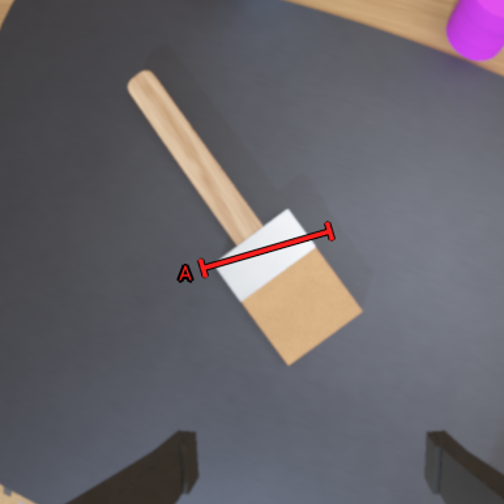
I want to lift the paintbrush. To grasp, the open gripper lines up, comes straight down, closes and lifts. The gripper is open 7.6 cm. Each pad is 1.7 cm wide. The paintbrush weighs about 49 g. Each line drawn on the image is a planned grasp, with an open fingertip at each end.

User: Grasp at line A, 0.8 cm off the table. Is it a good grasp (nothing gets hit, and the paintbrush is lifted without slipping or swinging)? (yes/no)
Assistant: yes
